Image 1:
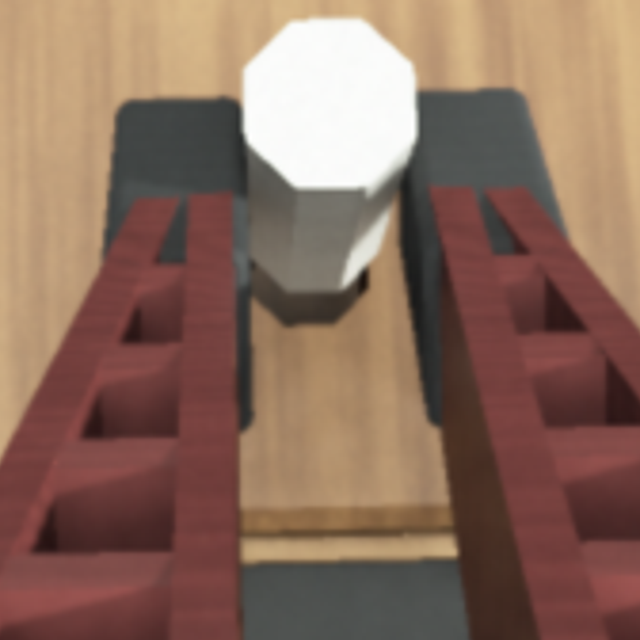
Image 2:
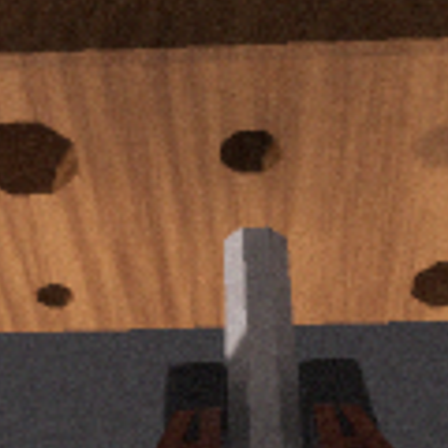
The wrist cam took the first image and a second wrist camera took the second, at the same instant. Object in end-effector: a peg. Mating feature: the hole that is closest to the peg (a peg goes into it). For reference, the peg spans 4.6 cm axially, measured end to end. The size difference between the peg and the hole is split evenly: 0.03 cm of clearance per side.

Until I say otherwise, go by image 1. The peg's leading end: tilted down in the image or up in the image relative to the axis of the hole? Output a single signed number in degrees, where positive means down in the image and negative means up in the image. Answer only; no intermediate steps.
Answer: 0
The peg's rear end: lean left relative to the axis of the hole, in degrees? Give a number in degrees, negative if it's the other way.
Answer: 0
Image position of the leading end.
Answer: [311, 227]
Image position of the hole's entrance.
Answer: [307, 264]
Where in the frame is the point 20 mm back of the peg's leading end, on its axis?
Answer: [318, 181]
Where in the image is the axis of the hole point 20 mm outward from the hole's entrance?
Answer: [311, 227]
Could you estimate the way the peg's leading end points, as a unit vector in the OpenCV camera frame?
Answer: [0.04, 0.28, 0.96]
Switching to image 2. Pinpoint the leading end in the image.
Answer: [255, 247]
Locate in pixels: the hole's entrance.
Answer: [250, 152]
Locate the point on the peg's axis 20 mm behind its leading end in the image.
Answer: [260, 358]
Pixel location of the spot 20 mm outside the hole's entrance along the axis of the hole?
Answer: [255, 248]
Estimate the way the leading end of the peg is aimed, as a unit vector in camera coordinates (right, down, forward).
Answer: [0.00, -0.78, 0.63]
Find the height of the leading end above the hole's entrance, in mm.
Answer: 19.8
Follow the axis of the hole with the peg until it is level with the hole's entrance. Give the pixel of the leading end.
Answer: [250, 152]
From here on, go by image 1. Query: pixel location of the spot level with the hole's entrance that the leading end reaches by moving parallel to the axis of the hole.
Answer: [307, 263]
